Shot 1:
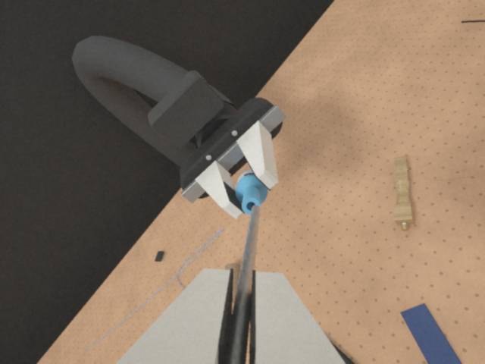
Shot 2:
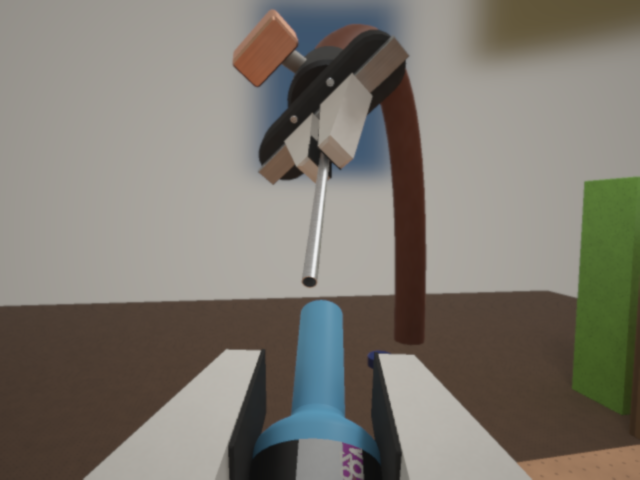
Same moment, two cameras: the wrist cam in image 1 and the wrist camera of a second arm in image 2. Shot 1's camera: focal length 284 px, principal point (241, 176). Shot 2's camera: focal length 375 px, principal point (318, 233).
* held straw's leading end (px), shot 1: (255, 209)
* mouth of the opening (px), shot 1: (251, 206)
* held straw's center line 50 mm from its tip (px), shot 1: (251, 244)
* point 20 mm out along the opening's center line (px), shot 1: (250, 216)
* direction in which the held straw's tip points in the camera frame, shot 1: [0.09, -0.20, 0.98]
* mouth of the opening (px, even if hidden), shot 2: (321, 315)
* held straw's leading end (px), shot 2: (309, 282)
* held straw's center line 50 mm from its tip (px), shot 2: (319, 201)
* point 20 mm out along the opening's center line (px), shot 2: (323, 270)
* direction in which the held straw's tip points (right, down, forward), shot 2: [-0.07, 0.59, -0.81]
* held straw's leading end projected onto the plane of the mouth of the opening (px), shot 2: (306, 315)
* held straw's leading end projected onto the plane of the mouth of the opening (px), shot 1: (255, 202)

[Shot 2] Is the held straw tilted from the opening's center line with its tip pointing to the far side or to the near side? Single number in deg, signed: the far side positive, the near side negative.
+2

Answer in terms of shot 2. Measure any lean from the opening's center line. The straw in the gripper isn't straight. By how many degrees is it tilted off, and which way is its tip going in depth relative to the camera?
2°, tip away from the camera

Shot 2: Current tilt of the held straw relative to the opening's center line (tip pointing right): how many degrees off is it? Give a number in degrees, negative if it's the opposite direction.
-2

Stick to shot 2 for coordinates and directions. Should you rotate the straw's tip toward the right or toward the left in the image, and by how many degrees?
Toward the right, 2°
